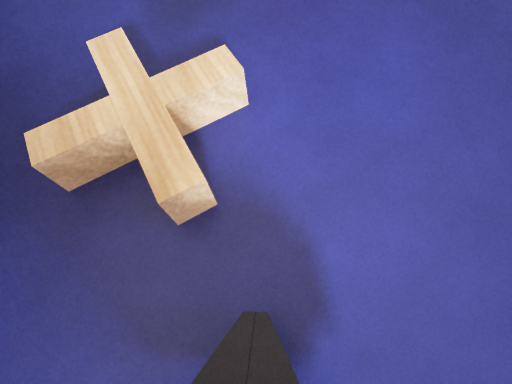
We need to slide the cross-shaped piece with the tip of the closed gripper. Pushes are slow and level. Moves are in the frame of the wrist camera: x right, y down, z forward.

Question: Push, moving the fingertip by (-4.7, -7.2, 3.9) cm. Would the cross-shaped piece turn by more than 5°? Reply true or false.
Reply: false

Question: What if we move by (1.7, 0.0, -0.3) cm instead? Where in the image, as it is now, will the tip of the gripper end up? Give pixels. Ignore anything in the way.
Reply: (297, 325)

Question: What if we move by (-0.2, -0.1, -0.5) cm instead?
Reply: (250, 326)
